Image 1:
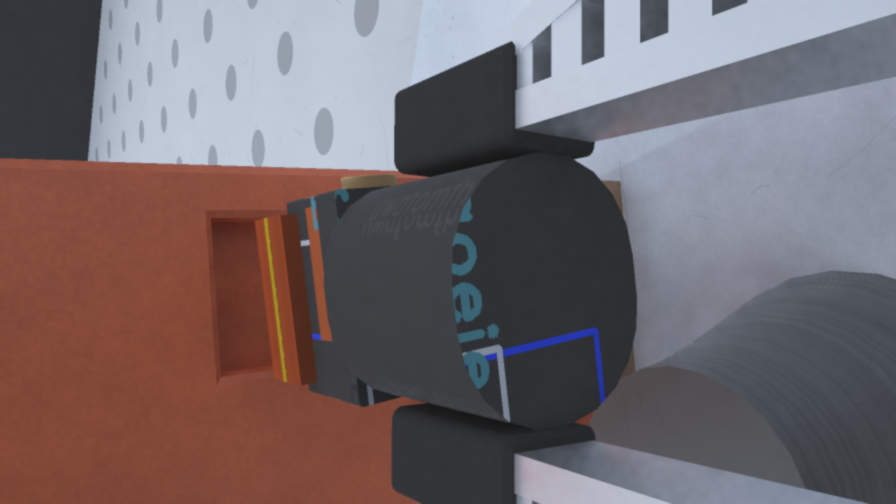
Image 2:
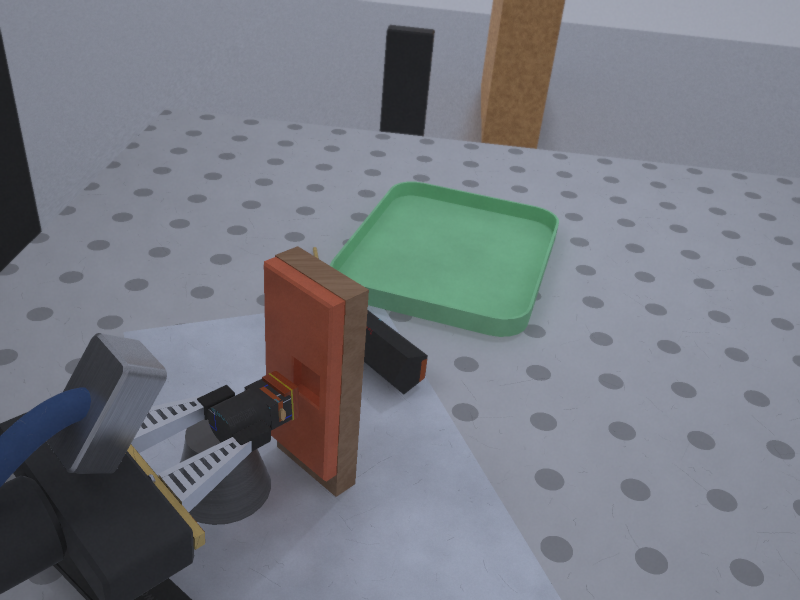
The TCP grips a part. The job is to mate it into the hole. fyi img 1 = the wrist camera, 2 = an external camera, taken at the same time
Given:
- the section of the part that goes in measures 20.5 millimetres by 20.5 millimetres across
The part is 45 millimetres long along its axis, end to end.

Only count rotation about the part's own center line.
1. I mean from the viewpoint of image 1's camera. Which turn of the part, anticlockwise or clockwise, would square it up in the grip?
Clockwise

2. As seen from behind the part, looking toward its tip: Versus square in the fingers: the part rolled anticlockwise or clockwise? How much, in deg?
Anticlockwise, 8°

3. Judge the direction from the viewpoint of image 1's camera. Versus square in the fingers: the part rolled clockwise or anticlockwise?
Anticlockwise

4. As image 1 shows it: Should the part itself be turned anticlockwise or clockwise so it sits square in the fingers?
Clockwise
